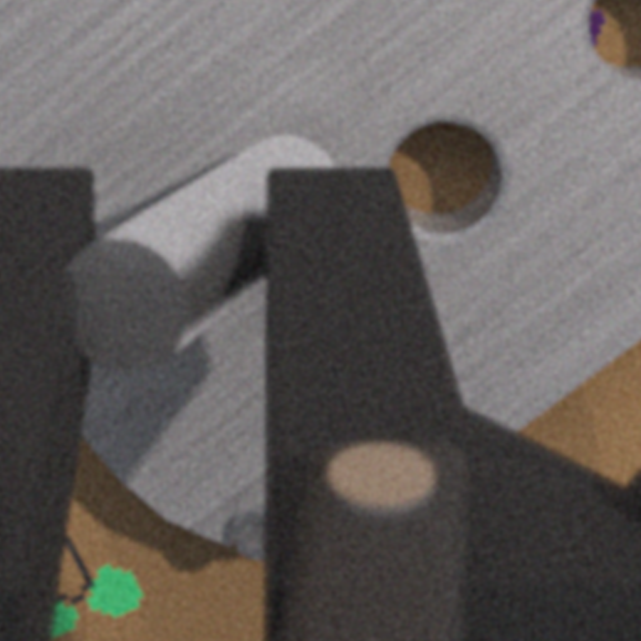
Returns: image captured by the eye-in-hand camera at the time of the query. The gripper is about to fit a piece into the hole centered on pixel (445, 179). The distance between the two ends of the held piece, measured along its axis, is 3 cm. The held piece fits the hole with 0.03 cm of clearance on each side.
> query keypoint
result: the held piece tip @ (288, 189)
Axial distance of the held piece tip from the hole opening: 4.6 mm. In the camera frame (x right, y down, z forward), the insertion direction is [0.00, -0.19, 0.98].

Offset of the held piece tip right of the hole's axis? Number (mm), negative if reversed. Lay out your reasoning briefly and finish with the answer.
Tip at (288, 189), hole at (445, 179)
Gap along the axis ≈ 4.6 mm
Pushed straight in, it lands at (287, 175)
Its miss has a component of 157.3 px left
Scale that way ≈ 14.5 px/mm
Offset = 157.3 / 14.5 = 10.8 mm
=> -10.8
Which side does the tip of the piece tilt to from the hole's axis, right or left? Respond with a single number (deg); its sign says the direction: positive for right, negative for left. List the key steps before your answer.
Tip at (288, 189)
30 mm back along its center line: (123, 305)
If it were straight, that would be at (293, 312)
The difference has a component of 171.5 px left
At about 18.93 px/mm, that's 171.5 / 18.93 = 9.1 mm
Its tail end leans asin(9.1 / 30) = 18° that way, so its tip points right
=> 18
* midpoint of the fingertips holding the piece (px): (181, 246)
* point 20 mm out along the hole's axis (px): (473, 249)
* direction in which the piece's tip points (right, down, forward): [0.30, -0.18, 0.94]
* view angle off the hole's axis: 13 degrees
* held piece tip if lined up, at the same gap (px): (450, 193)
